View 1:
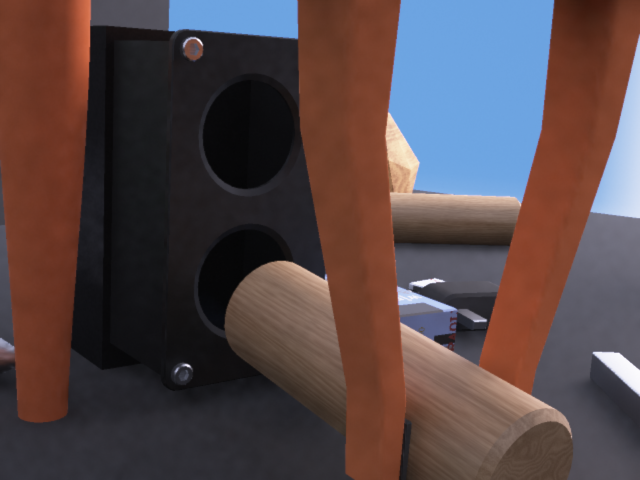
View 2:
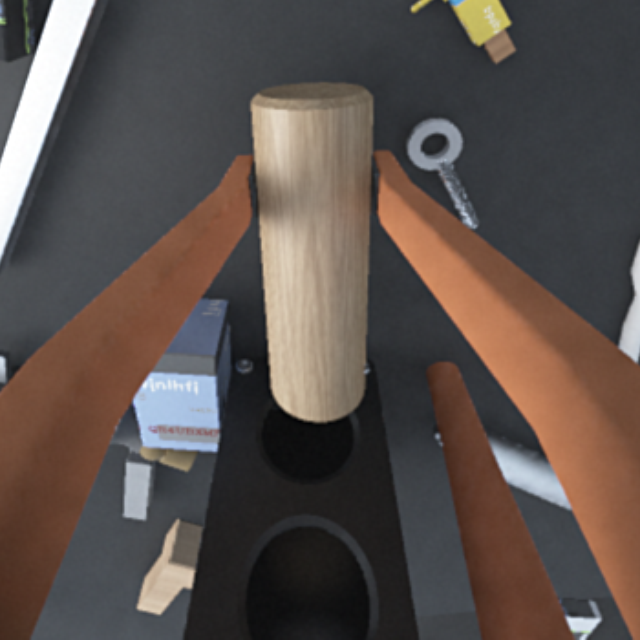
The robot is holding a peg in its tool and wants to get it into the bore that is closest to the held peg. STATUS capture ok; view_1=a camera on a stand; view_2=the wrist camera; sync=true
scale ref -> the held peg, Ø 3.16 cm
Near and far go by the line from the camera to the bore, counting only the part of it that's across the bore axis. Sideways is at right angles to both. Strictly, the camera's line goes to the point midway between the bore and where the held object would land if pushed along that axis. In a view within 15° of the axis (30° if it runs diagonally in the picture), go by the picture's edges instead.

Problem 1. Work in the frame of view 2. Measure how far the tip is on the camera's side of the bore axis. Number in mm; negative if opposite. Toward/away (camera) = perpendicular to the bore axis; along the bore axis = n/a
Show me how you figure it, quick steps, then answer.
View 2: tip at (317, 386), bore at (307, 429)
View 1: tip at (267, 309), bore at (246, 282)
Let g be the gap along the axis, d the offset away from view 2's camera, and s the offset to the right in view 2
s ≈ 4.1 mm
In view 2 it looks 12.9 mm out along the axis: 0.54 g + 0.84 d - 0.02 s = 12.9
In view 1 it looks 5.1 mm across the axis (down is positive): 0.91 d + 0.42 s = 5.1
Solving: g = 18.3 mm, d = 3.7 mm
Final answer: -3.7
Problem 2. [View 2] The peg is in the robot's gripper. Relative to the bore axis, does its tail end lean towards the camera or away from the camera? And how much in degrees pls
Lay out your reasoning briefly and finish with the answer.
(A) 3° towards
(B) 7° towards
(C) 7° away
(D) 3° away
If it were straight, the peg would be seen about 37° from end-on
It's seen about 44° from end-on
Its tail end leans 44 - 37 = 7° away from the camera, so its tip points towards the camera
Final answer: C
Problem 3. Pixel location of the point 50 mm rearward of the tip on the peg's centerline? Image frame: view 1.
(375, 380)
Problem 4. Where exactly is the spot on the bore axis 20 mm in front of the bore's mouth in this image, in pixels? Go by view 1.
(282, 297)
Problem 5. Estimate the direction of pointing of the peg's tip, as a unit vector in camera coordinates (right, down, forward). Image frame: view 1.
[-0.59, -0.30, 0.75]
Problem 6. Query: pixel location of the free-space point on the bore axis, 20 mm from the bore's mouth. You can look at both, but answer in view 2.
(305, 392)
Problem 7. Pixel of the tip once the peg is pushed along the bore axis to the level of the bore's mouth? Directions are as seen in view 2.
(318, 419)
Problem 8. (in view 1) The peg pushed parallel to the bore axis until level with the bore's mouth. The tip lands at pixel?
(234, 295)
